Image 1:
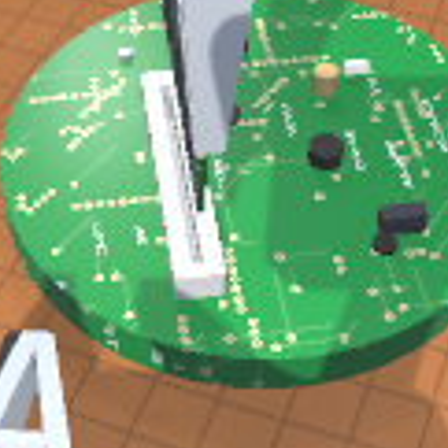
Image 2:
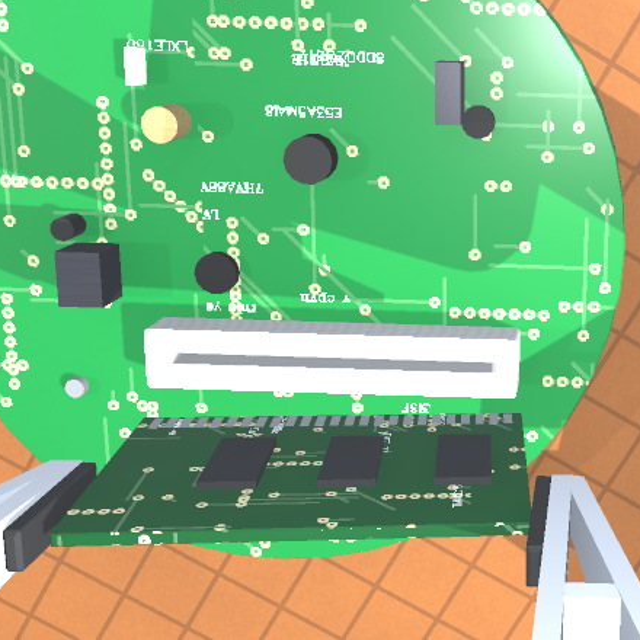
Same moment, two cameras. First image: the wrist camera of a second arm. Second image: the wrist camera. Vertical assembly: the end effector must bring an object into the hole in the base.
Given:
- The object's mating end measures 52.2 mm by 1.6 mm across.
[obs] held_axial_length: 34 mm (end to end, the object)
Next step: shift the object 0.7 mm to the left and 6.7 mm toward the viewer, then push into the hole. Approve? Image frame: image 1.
No. That move goes the wrong way. Swing the object's rear end 6 deg away from the viewer, pivoting on its leading end. Move the object 0.7 mm to the left and 6.7 mm away from the viewer. Then slide it straight in.
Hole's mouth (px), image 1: [179, 164]
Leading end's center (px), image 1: [181, 103]
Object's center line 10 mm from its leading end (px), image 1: [181, 67]
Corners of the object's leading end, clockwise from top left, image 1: [162, 11], [169, 11], [205, 210], [196, 211]
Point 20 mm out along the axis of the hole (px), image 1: [177, 94]
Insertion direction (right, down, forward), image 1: [-0.02, 0.73, 0.68]
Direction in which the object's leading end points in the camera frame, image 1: [-0.03, 0.65, 0.76]
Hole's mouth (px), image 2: [331, 364]
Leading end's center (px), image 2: [336, 420]
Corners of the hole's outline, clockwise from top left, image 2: [171, 353], [489, 363], [489, 374], [172, 365]
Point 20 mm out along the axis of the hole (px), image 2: [296, 408]
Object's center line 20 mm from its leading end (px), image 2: [315, 481]
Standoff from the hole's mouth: 23.8 mm
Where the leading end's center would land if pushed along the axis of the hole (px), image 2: [372, 365]
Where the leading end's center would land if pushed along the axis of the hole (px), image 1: [183, 187]
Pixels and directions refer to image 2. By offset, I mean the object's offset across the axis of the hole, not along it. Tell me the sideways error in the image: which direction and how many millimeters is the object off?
Right, 6.8 mm
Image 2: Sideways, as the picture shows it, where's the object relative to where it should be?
Too far right
